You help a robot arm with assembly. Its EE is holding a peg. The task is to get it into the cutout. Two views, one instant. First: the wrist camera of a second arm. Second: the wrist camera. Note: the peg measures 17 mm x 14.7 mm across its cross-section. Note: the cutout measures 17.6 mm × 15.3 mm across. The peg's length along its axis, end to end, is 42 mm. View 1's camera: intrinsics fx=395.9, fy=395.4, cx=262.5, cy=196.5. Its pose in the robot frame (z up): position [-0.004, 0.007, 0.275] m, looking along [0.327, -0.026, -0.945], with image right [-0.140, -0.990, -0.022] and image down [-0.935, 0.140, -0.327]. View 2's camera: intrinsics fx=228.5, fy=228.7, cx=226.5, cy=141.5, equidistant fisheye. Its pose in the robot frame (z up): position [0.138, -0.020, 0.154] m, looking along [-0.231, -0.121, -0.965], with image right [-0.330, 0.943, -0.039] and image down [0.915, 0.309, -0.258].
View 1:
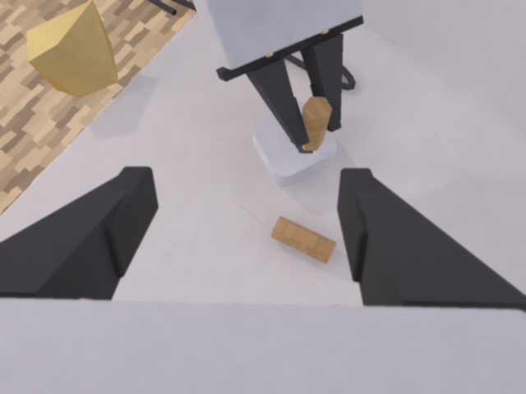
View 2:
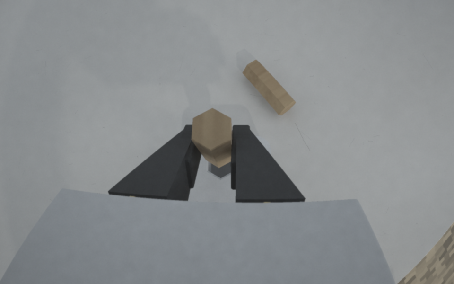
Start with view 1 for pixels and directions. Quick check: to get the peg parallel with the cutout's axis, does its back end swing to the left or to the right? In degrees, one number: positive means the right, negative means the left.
0
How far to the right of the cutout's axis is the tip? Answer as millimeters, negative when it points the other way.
2.7
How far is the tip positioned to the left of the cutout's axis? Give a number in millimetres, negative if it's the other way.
-2.7
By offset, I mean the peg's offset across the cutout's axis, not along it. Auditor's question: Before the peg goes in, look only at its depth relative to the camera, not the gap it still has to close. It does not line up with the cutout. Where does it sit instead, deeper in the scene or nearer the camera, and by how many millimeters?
Nearer the camera, 3.2 mm
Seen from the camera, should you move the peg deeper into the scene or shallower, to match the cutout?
Deeper
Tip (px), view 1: [310, 141]
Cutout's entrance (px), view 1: [306, 143]
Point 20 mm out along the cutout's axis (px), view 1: [308, 129]
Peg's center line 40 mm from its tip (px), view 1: [317, 109]
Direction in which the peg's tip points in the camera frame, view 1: [0.02, 0.33, 0.94]
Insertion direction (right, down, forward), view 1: [0.02, 0.33, 0.94]
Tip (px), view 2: [219, 152]
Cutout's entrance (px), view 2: [220, 163]
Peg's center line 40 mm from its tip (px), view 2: [212, 130]
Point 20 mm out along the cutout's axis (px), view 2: [218, 156]
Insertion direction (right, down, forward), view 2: [0.04, 0.26, 0.97]
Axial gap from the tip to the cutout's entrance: 10.2 mm
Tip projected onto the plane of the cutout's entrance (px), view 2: [220, 156]
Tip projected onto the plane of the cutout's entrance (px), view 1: [309, 147]
